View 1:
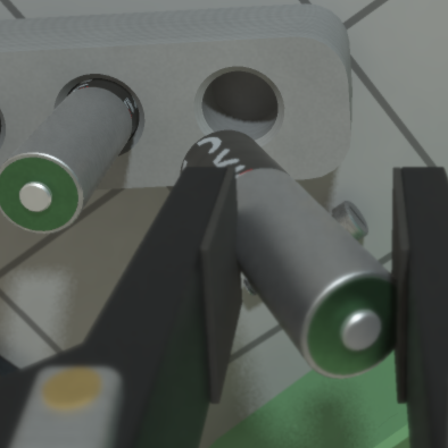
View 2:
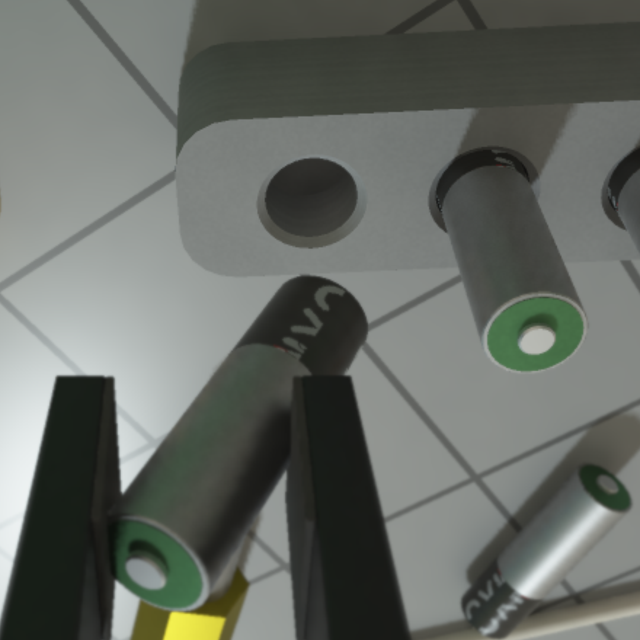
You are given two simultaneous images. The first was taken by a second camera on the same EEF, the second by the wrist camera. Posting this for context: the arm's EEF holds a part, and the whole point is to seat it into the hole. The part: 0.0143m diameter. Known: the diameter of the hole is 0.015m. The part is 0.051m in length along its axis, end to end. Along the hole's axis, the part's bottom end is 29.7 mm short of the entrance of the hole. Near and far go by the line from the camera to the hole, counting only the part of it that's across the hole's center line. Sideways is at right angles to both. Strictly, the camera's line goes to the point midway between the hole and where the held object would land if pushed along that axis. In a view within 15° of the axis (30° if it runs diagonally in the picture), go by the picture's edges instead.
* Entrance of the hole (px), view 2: [311, 202]
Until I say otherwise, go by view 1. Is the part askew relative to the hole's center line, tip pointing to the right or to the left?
Left
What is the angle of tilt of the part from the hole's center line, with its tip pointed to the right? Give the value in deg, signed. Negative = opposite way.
-25
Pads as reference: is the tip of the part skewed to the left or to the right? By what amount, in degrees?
27° left
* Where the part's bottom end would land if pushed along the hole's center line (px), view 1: [243, 109]
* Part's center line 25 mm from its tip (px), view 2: [245, 426]
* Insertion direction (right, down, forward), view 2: [0.00, -0.62, 0.79]
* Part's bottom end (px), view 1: [221, 170]
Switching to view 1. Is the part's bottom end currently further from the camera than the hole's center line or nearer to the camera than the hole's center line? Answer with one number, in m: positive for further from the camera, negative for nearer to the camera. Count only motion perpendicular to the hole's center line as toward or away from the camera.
-0.0005
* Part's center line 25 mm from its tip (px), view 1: [278, 235]
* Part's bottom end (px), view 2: [321, 317]
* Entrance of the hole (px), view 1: [239, 109]
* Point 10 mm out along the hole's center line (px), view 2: [316, 237]
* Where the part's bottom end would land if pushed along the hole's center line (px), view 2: [306, 203]
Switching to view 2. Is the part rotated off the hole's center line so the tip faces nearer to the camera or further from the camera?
Further
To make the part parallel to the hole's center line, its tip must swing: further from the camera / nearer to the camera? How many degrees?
5° nearer
